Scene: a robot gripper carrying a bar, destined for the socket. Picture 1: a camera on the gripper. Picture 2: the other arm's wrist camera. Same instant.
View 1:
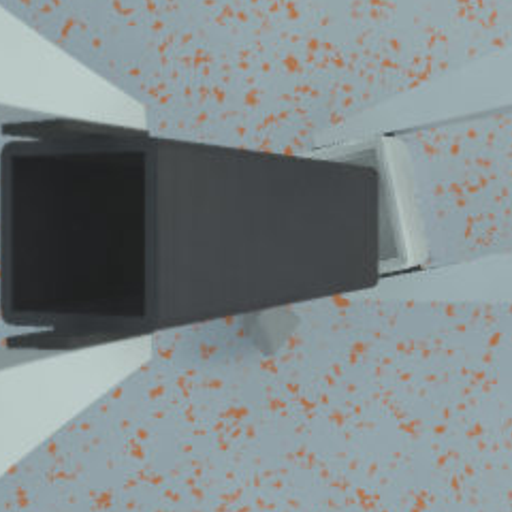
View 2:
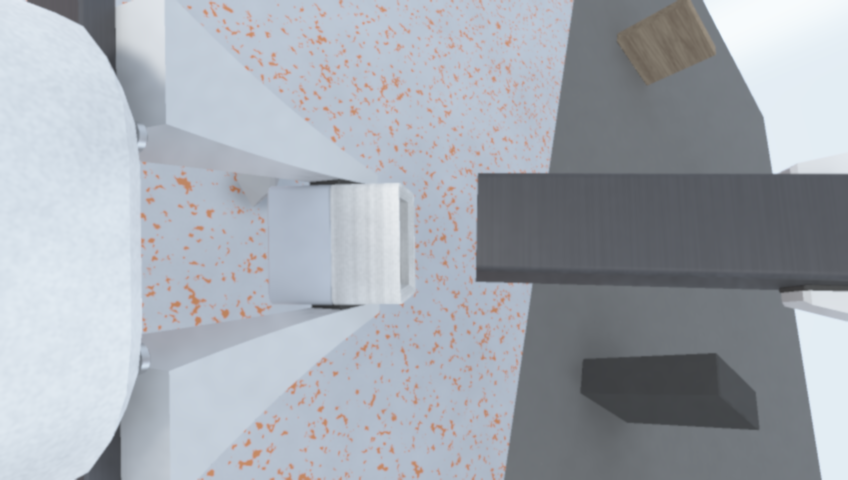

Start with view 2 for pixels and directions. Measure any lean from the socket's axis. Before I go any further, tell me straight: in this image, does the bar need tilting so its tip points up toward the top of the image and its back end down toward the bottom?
No

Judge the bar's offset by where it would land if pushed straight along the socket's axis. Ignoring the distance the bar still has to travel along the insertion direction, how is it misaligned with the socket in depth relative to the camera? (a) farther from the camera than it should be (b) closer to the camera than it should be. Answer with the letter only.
b

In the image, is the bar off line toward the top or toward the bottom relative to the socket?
Toward the top

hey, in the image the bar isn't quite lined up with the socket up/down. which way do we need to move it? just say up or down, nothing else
down
